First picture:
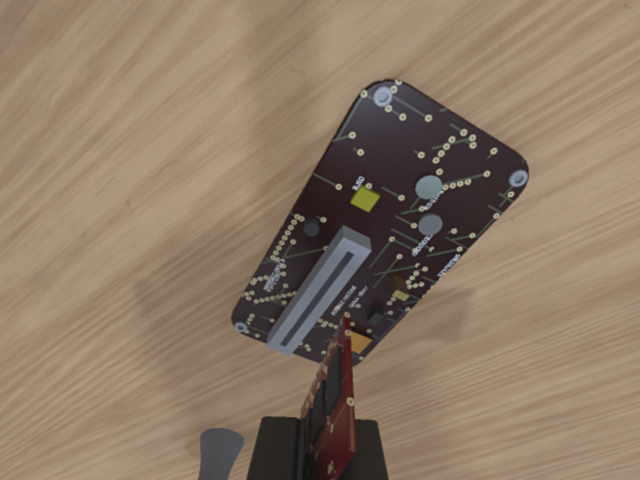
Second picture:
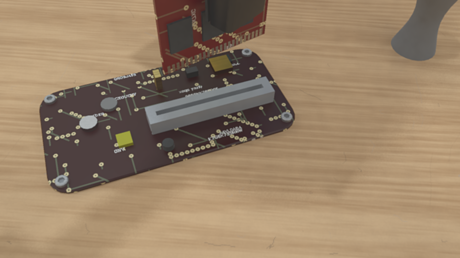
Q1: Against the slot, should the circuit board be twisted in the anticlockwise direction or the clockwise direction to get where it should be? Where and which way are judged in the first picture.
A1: clockwise
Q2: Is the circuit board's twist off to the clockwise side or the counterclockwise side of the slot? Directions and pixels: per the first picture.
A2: counterclockwise
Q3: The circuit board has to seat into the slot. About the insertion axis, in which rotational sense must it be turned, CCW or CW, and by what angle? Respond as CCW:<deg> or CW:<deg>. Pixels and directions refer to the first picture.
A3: CW:13
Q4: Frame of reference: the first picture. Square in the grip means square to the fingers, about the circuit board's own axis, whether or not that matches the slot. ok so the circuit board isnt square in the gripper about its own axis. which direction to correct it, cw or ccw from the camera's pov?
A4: ccw
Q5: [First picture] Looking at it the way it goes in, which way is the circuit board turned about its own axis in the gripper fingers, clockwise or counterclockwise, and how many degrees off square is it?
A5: 15° clockwise
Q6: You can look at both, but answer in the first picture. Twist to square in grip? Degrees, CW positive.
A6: -15°
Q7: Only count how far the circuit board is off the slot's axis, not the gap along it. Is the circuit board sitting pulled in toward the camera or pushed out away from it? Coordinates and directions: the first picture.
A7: Pushed out away from the camera, 7.4 mm.
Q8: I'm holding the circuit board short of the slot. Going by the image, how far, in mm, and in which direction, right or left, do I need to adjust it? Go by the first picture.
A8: 3.7 mm, left
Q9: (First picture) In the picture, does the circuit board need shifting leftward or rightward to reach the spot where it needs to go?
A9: It needs shifting leftward.
